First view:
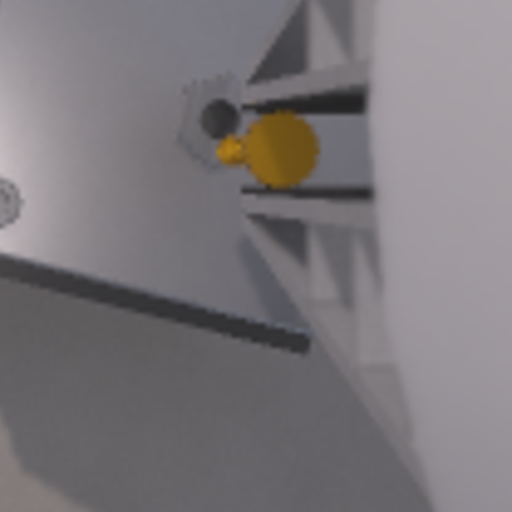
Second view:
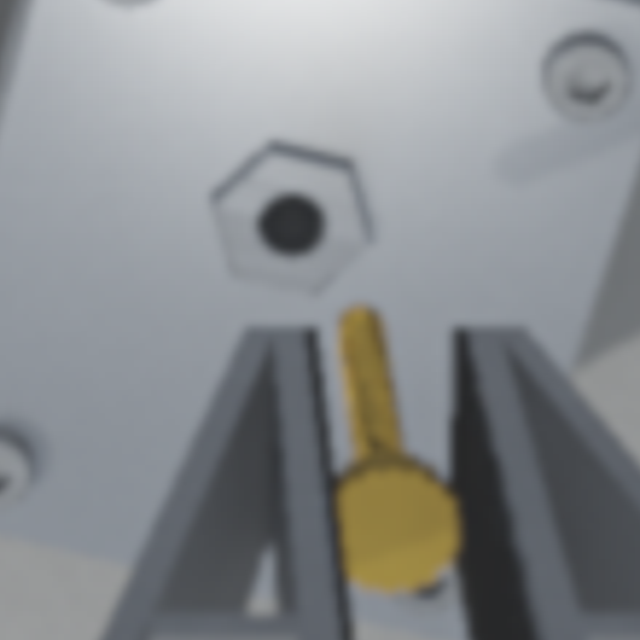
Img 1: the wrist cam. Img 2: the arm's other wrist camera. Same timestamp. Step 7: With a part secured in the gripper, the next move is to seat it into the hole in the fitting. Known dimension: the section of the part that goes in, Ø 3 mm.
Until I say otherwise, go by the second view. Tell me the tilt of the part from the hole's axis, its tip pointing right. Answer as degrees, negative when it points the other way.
-1.0
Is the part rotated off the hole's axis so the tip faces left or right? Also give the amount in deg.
Left, 1.0°
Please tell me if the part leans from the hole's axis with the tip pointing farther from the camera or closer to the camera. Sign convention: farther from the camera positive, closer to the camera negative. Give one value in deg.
0.9
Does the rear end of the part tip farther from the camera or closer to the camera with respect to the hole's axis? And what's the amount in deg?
Closer, 0.9°
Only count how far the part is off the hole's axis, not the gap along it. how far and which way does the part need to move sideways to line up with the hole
3.6 mm left
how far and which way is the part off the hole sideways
3.6 mm right
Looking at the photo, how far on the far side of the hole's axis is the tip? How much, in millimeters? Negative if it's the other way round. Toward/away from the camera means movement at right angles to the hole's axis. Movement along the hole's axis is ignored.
1.5
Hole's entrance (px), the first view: (220, 119)
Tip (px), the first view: (229, 151)
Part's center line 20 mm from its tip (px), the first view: (274, 150)
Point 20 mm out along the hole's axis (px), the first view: (258, 112)
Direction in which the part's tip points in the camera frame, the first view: [-0.16, 0.00, 0.99]
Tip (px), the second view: (360, 325)
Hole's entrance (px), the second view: (292, 224)
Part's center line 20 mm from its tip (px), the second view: (386, 498)
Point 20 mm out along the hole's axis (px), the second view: (301, 380)
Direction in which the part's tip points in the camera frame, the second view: [0.00, -0.25, 0.97]
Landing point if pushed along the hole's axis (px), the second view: (351, 242)
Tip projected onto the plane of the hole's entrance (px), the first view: (210, 153)
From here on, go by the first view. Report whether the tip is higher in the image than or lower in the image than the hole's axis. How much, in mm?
Lower, 3.7 mm
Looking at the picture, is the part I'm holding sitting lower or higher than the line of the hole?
lower
